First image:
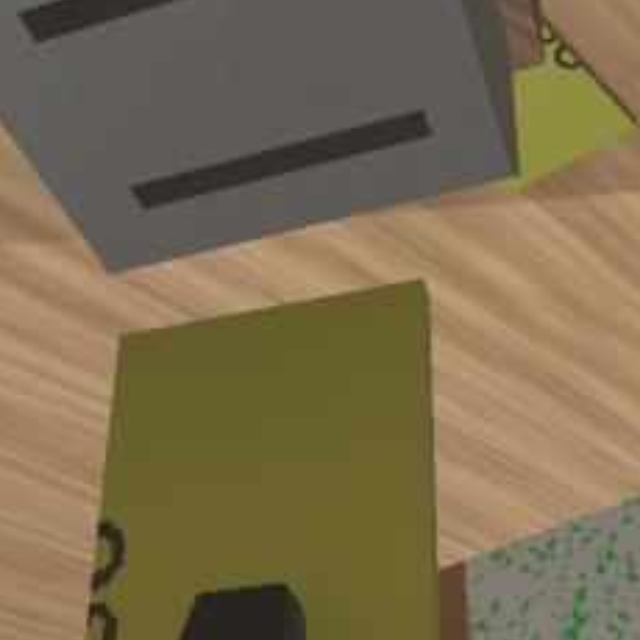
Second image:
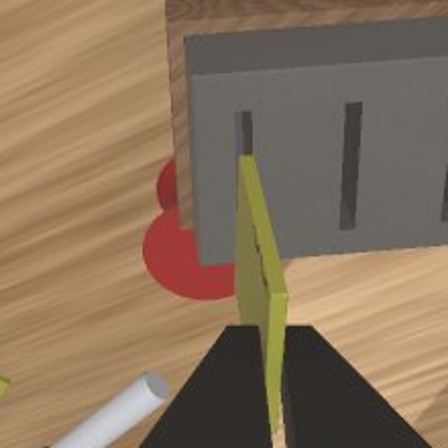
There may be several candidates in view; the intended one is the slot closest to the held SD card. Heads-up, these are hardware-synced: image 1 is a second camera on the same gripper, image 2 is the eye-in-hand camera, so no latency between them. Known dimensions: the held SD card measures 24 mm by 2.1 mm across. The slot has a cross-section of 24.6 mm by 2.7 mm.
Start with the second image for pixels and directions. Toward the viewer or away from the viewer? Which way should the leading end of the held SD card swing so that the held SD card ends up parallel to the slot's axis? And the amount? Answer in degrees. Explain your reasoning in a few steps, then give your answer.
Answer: If it were straight, the held SD card would be seen about 36° from end-on
It's seen about 36° from end-on
Its back end leans 36 - 36 = 0°
Answer: 0°

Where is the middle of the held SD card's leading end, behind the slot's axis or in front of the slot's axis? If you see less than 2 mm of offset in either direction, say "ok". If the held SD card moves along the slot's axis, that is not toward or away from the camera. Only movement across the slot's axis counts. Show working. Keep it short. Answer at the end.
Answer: The second image: leading end at x=243, y=222, slot at x=244, y=177
The first image: leading end at x=270, y=314, slot at x=276, y=162
Let g be the gap along the axis, d the offset away from the second image's camera, and s the offset to the right in the second image
s ≈ -1.7 mm
In the second image it looks 6.7 mm out along the axis: 0.55 g + 0.84 d + 0.01 s = 6.7
In the first image it looks 11.0 mm out along the axis: 0.7 g - 0.39 d - 0.61 s = 11.0
Solving: g = 13.7 mm, d = -1.0 mm
Answer: ok

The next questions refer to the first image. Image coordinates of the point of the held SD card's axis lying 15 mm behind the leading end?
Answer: x=263, y=482

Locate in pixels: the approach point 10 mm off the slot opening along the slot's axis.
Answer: x=272, y=258

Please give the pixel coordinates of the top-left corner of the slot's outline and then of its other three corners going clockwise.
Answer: x=129, y=186, x=422, y=109, x=432, y=135, x=143, y=209

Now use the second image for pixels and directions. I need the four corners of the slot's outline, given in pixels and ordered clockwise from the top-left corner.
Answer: x=234, y=111, x=251, y=110, x=253, y=237, x=237, y=238

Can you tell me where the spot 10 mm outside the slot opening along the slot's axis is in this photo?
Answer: x=252, y=212

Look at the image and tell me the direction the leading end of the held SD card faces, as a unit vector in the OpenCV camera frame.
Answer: [-0.07, -0.57, 0.82]

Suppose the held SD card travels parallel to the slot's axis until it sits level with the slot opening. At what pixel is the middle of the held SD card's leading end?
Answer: x=232, y=174

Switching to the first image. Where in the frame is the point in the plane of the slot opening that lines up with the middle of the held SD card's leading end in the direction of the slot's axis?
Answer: x=276, y=180
